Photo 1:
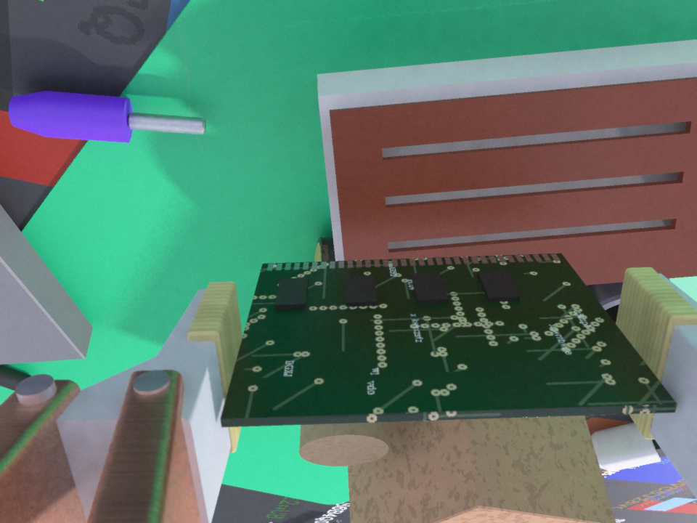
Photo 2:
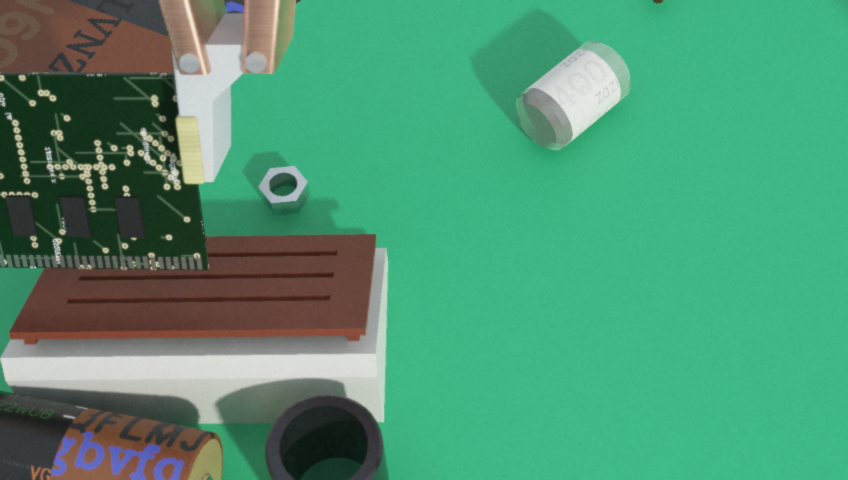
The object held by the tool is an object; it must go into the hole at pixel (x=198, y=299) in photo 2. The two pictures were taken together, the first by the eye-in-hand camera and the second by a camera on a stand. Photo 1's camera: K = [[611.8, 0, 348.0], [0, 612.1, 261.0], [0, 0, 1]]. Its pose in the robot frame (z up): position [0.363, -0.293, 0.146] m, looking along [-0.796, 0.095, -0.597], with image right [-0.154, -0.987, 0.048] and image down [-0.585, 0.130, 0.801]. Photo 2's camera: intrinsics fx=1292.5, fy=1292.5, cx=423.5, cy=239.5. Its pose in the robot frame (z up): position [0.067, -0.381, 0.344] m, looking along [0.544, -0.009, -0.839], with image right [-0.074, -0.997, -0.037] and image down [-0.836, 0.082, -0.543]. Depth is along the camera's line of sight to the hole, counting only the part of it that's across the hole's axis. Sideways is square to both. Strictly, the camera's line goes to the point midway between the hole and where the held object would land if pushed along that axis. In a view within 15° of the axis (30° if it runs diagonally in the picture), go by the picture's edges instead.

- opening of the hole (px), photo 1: [531, 235]
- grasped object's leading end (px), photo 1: [411, 261]
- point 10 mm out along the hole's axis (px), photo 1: [543, 253]
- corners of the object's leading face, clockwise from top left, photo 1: [268, 262], [555, 253], [554, 259], [268, 269]
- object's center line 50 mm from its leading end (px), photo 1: [444, 400]
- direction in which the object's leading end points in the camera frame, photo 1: [-0.01, -0.43, 0.90]
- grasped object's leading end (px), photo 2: [79, 267]
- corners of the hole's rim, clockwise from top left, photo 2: [69, 298], [329, 294], [328, 300], [66, 303]
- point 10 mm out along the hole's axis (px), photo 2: [193, 266]
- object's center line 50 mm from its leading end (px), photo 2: [46, 88]
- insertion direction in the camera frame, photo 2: [0.03, 0.87, 0.49]
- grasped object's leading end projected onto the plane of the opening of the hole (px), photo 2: [85, 299]
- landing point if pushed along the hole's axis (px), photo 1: [407, 243]
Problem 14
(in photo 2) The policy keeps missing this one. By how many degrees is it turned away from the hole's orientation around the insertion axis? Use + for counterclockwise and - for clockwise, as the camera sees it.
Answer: -3°
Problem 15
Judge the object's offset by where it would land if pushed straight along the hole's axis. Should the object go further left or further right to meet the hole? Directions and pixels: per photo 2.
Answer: right
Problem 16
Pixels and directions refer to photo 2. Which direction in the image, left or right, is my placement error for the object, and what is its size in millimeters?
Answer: Left, 28.4 mm
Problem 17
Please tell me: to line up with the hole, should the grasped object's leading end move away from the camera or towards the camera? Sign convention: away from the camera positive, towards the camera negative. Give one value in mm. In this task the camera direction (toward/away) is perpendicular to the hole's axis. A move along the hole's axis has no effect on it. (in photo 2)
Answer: -9.2
